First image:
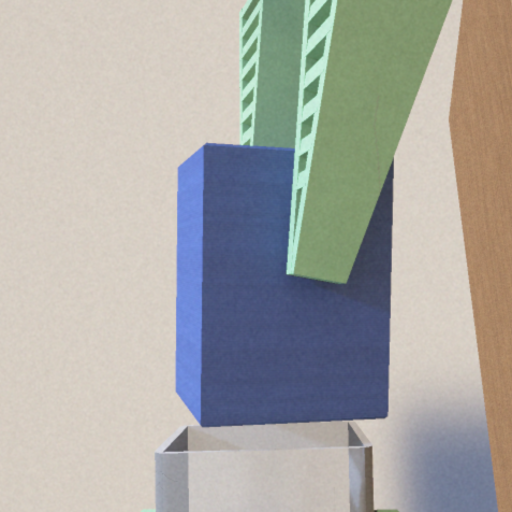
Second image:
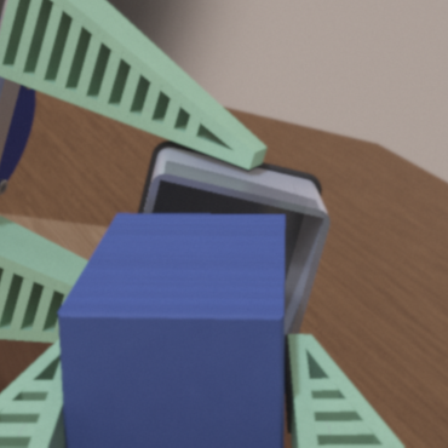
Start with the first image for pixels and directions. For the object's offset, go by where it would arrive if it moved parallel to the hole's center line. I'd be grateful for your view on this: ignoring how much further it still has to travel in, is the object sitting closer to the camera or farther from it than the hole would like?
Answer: closer
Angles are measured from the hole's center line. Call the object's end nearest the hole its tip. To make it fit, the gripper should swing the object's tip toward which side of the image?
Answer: Right
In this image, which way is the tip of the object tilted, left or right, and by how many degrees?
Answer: Left, 1.9 degrees
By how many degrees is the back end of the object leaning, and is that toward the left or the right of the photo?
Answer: 1.9°, toward the right.
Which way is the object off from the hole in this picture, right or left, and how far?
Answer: Right, 1.7 mm
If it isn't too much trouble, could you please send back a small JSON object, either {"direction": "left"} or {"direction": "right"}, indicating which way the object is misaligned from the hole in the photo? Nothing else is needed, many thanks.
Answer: {"direction": "right"}
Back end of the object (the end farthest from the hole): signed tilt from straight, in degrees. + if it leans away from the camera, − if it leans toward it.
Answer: -5.0°
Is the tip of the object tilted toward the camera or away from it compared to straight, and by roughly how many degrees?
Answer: Away from the camera, 5.0°
